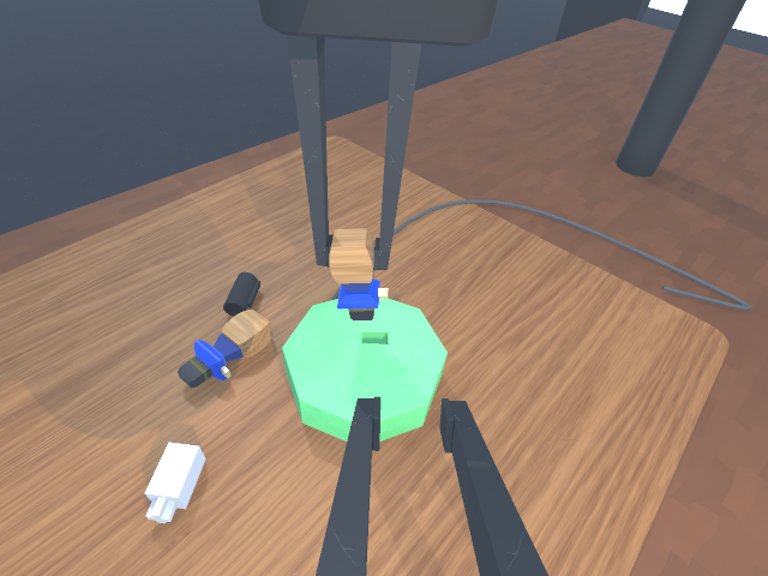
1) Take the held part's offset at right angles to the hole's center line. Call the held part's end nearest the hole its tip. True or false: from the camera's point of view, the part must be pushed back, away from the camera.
False

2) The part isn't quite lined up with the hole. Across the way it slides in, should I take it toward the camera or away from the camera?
toward

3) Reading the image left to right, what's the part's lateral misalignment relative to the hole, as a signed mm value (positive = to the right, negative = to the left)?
-8 mm

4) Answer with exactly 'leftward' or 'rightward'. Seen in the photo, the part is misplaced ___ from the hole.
leftward

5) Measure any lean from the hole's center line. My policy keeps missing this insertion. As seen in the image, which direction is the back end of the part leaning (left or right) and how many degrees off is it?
Left, 8 degrees
